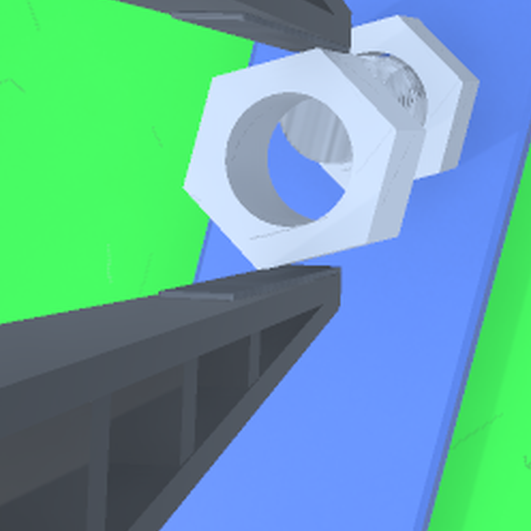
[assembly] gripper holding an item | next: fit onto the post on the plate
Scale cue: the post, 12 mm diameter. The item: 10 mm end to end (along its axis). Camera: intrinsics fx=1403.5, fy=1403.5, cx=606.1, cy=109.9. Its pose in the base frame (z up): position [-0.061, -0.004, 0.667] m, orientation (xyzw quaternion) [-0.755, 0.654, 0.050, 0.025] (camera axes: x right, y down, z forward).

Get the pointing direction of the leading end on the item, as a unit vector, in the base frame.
[-0.04, -0.06, -1.00]
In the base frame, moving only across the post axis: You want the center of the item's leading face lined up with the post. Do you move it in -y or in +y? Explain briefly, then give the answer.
Move down in the image ≈ -5.0 mm, along [-0.96, -0.28, 0.00]
Move away from the camera ≈ 0.3 mm, along [-0.28, 0.96, 0.00]
y: -5.0 × -0.28 + 0.3 × 0.96 = 1.7 mm
Answer: +y
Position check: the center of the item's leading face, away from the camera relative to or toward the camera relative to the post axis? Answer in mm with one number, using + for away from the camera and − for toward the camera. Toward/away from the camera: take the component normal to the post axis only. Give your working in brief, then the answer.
Leading end at [326, 158], post at [329, 110]
Gap along the axis ≈ 4.5 mm
Pushed straight on, it lands at [339, 155]
Its miss has a component of 2.9 px toward the camera
Scale that way ≈ 9.16 px/mm
Offset = 2.9 / 9.16 = 0.3 mm
Answer: -0.3
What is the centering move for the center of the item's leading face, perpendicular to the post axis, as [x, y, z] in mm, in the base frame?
[4.7, 1.7, 0.0]
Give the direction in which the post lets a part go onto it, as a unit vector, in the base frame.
[0.00, 0.00, -1.00]
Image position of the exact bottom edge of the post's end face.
[337, 163]
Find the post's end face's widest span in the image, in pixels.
108
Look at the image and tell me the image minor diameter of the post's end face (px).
105
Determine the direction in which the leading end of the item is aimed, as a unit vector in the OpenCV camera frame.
[0.16, 0.02, 0.99]
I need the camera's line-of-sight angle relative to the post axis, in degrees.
17
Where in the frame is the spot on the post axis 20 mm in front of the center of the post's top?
[263, 116]
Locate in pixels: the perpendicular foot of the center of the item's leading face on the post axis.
[316, 111]
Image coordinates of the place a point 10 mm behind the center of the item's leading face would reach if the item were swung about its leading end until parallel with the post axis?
[294, 164]
